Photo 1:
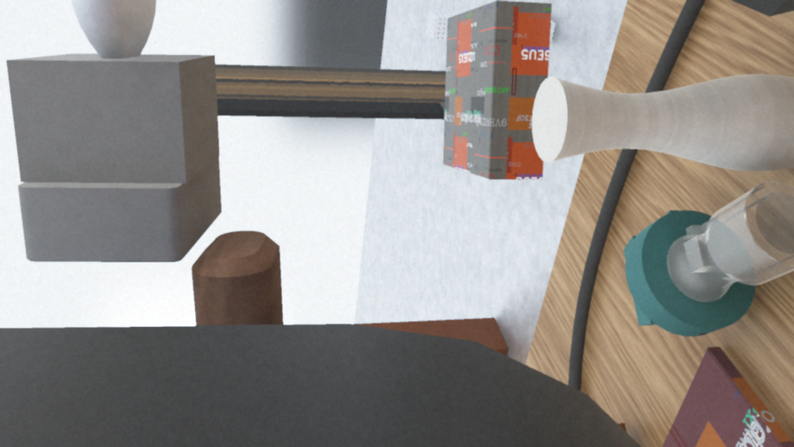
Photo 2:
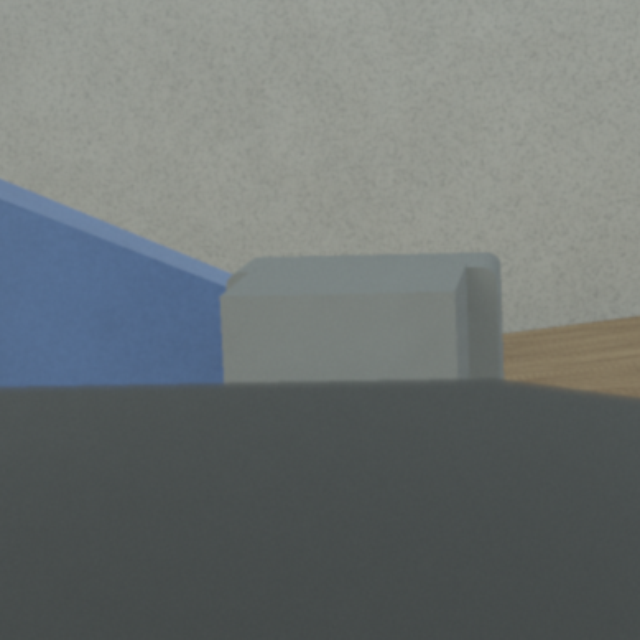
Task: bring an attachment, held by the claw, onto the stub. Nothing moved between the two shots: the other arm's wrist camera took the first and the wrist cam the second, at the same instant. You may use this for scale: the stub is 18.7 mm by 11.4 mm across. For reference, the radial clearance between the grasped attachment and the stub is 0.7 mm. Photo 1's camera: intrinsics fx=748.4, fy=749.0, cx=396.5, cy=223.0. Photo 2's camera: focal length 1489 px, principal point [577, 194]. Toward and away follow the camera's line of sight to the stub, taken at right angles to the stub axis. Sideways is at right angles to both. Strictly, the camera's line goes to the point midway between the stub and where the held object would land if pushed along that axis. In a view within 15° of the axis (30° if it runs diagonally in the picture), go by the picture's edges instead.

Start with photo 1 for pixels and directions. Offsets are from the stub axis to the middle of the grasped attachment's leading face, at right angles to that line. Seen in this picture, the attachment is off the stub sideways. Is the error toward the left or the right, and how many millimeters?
Toward the left, 14 mm
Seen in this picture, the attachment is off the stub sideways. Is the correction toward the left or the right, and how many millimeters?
Toward the right, 14 mm
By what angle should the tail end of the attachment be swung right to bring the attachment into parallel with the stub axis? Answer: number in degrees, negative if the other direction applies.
-1
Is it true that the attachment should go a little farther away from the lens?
No
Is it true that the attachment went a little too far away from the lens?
Yes
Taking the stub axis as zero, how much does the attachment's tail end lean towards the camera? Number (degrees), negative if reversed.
0
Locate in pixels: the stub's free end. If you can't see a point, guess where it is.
[236, 243]
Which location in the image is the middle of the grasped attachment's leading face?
[135, 234]
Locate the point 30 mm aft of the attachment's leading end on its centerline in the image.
[118, 29]
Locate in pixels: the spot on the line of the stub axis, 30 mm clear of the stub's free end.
[223, 31]
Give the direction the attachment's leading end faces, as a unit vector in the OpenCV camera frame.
[-0.01, 0.97, 0.26]
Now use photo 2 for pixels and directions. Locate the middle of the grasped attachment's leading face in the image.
[376, 347]
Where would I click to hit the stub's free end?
[341, 487]
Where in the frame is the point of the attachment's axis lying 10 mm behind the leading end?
[364, 368]
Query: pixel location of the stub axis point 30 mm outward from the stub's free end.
[294, 583]
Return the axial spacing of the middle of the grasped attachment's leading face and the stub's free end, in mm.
0 mm
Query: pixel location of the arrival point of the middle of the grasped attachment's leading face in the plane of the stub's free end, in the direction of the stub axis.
[377, 346]
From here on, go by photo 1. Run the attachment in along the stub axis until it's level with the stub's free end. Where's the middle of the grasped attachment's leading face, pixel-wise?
[135, 236]
